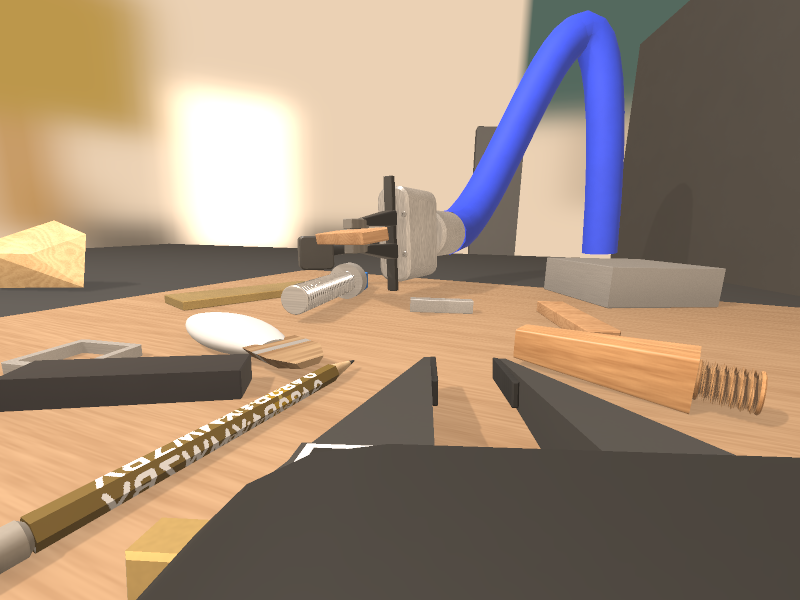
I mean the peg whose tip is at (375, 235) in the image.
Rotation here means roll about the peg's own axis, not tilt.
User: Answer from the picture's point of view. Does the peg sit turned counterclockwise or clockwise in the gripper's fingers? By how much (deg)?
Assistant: Counterclockwise, 7.3°
